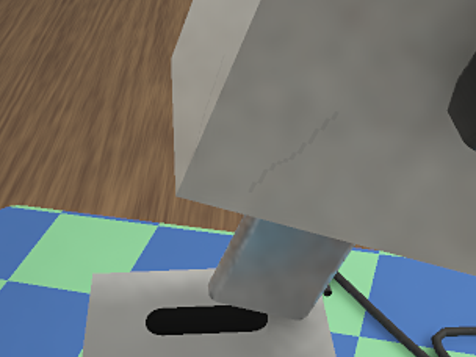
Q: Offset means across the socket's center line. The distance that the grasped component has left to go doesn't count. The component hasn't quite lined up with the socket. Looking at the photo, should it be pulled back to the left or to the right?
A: It should be pulled back to the left.

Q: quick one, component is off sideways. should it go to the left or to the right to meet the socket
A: to the left

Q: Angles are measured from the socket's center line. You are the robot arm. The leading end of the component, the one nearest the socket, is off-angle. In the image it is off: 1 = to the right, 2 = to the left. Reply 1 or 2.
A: 2

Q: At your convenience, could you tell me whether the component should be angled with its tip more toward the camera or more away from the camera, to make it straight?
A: Toward
